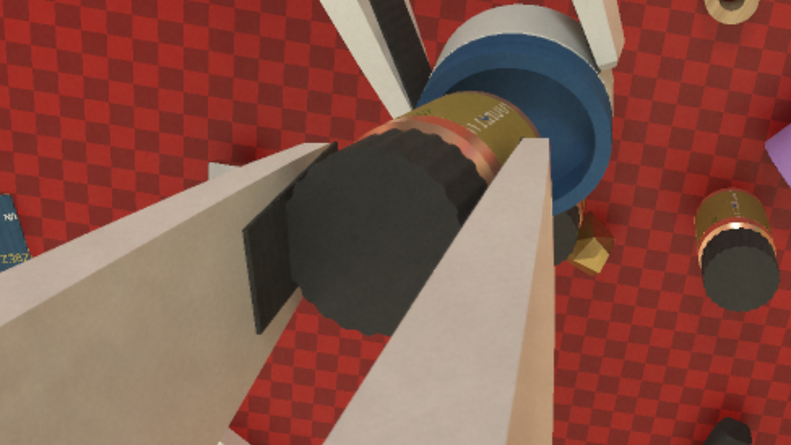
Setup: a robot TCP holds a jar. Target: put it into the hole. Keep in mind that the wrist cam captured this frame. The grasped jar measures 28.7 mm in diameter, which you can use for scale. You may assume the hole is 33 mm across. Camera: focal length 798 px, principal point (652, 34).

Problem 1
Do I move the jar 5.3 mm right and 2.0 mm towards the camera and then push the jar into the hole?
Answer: Not yet. Tilt the jar's tail end 14.6 deg right and 15.4 deg away from the camera, pivoting on its leading end. Then make that move, and push it straight in.
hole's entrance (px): (512, 141)
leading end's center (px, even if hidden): (477, 163)
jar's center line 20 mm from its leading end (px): (435, 195)
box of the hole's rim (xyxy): [428, 68, 595, 208]
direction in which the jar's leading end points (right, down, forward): [0.14, -0.11, 0.98]
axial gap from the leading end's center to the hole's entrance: 6.8 mm
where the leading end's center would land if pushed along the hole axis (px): (483, 143)
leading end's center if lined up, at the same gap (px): (507, 161)
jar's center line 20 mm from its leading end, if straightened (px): (457, 231)
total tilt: 21.1 deg
